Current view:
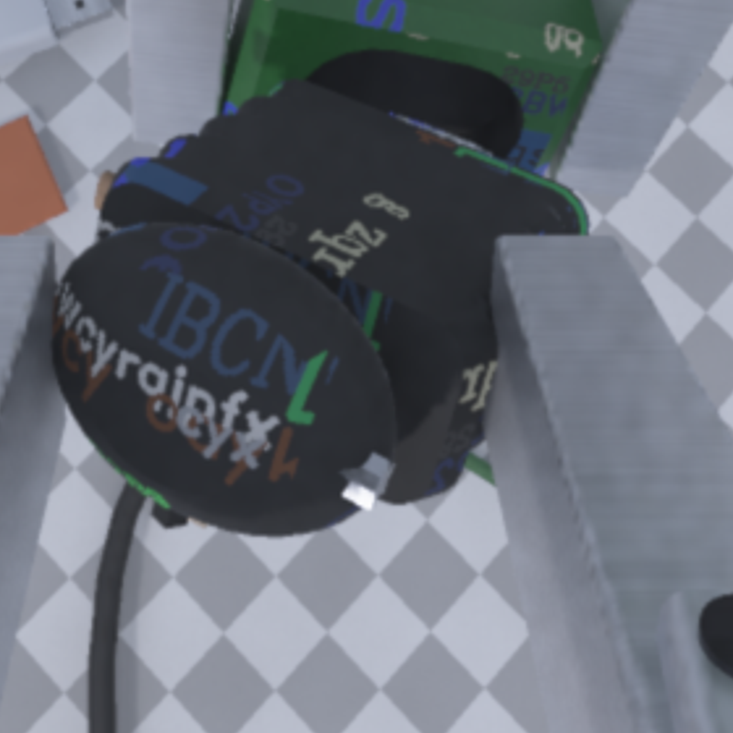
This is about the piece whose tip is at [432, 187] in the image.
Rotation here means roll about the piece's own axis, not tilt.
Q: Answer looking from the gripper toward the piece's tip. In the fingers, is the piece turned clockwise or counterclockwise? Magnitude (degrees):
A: Clockwise, 14°
